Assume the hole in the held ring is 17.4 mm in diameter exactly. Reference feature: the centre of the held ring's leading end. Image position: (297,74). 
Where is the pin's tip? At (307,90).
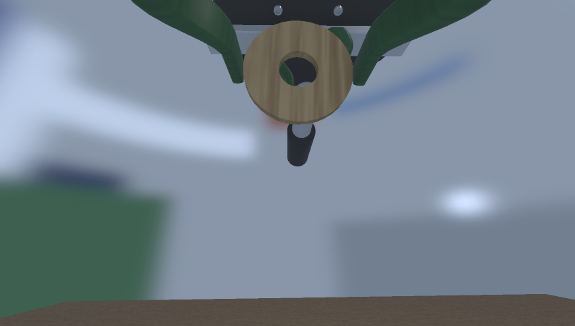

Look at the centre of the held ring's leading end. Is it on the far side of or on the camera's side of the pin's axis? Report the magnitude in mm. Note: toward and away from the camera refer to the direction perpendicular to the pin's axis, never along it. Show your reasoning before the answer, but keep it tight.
Leading end at (297,74), pin at (307,90)
Gap along the axis ≈ 7.4 mm
Pushed straight on, it lands at (296,84)
Its miss has a component of 5.2 px away from the camera
Scale that way ≈ 1.78 px/mm
Offset = 5.2 / 1.78 = 2.9 mm
So: Far side, 2.9 mm
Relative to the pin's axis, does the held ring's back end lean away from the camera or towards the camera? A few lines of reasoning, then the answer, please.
If it were straight, the held ring would be seen about 38° from end-on
It's seen about 34° from end-on
Its back end leans 38 - 34 = 4° towards the camera, so its leading end points away from the camera
So: Towards
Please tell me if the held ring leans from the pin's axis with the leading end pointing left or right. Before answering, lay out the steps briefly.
Leading end at (297,74)
10 mm back along its center line: (300,59)
If it were straight, that would be at (298,57)
The difference has a component of 1.8 px right
At about 2.44 px/mm, that's 1.8 / 2.44 = 0.7 mm
Its back end leans asin(0.7 / 10) = 4° that way, so its leading end points left
So: Left
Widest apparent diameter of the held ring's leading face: 106 px
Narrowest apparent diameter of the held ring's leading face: 96 px
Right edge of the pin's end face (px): (316,91)
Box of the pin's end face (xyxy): [298, 82, 316, 98]
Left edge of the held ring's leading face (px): (244,67)
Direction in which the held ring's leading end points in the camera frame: [-0.03, 0.17, 0.98]
